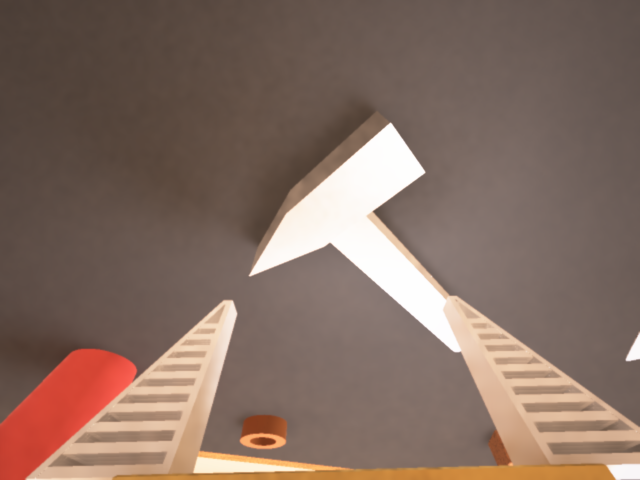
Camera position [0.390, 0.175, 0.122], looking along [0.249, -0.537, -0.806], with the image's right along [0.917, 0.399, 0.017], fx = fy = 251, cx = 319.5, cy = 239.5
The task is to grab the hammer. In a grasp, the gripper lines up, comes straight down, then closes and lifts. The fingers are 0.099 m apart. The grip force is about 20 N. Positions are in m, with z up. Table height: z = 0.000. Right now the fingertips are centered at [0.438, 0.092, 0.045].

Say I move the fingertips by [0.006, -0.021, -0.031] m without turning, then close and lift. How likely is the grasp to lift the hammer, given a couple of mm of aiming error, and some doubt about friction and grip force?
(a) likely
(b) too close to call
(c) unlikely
c

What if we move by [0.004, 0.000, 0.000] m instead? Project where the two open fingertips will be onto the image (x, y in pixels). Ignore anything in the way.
[243, 309] and [451, 305]

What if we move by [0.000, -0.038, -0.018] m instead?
[229, 320] and [390, 317]
